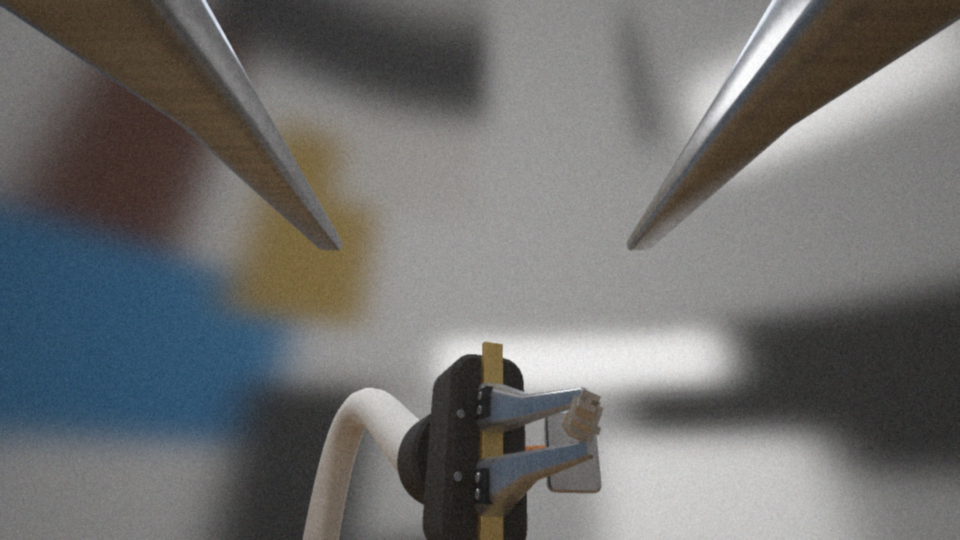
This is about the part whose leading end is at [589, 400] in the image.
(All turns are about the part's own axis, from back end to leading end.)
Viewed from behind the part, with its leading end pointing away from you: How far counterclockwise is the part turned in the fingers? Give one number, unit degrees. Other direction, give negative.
+24.7
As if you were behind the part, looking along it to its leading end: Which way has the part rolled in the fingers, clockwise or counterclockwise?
Counterclockwise
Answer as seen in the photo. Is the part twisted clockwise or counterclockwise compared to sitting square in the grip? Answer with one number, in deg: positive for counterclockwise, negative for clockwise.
-24.7
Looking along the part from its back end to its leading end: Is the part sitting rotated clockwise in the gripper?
No
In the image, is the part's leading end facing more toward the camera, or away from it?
Toward
